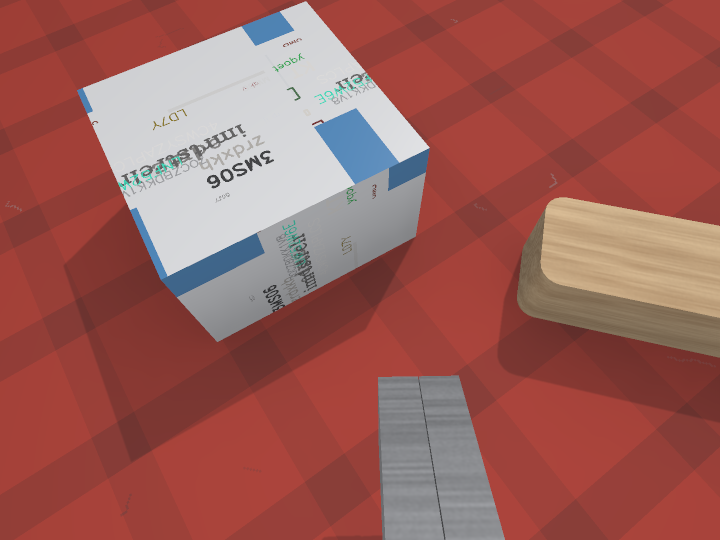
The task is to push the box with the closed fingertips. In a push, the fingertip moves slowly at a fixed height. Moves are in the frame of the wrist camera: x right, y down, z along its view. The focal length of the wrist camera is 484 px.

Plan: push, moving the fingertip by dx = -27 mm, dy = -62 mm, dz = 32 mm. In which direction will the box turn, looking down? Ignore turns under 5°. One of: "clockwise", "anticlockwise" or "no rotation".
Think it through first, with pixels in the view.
The push goes from (416, 403) to (305, 149).
In the view, it goes mostly up.
The center of mass is at (262, 170). Projected to the push's height, it's at (253, 144).
The push's line passes right of the center of mass.
Pushing up, right of the center of mass, turns it counterclockwise.
Answer: anticlockwise

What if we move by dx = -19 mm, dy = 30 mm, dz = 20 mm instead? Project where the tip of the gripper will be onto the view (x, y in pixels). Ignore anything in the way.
(331, 499)

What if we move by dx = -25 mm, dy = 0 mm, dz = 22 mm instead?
(309, 379)

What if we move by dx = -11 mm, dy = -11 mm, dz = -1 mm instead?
(366, 354)
